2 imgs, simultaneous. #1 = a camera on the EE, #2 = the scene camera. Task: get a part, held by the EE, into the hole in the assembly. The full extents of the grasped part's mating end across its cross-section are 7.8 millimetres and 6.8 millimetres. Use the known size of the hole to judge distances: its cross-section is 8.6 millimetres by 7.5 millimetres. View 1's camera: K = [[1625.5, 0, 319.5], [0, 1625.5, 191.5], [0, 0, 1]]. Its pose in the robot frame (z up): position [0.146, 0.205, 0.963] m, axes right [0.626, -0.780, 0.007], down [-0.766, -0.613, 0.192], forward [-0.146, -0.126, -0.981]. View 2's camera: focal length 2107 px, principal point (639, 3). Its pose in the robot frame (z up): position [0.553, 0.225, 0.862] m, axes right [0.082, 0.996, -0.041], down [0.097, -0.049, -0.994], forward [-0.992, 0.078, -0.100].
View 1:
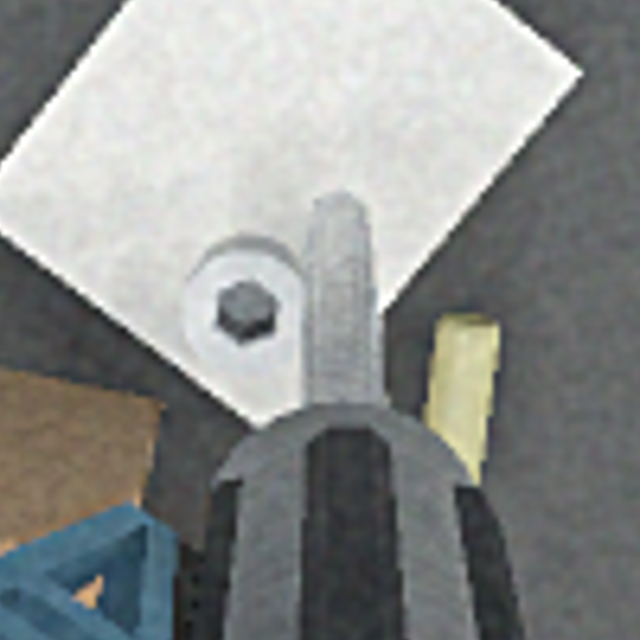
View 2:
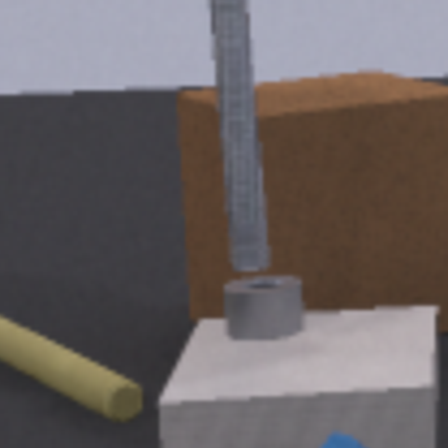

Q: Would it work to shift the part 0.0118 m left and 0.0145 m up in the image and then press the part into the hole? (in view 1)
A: No. That move goes the wrong way. Swing the part's tail end 4° up in the image, pivoting on its leading end. Shift the part 0.0118 m left and 0.0145 m down in the image. Then guide it straight in.

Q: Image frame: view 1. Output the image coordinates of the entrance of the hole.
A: (246, 314)

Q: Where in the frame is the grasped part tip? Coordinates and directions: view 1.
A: (338, 217)

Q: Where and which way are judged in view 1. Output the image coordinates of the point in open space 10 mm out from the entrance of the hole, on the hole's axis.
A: (243, 335)

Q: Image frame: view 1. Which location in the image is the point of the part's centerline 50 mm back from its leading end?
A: (341, 360)

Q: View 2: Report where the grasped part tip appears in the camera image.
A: (251, 269)

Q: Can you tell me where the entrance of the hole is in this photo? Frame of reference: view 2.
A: (262, 284)

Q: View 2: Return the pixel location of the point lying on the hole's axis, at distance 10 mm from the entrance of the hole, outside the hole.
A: (259, 239)

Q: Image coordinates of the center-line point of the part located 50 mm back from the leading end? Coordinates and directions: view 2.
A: (231, 30)

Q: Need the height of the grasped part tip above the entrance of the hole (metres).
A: 0.0076 m

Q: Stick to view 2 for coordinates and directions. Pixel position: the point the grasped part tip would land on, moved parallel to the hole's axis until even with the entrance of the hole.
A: (253, 304)

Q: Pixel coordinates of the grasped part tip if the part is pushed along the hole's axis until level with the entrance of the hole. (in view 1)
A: (337, 204)
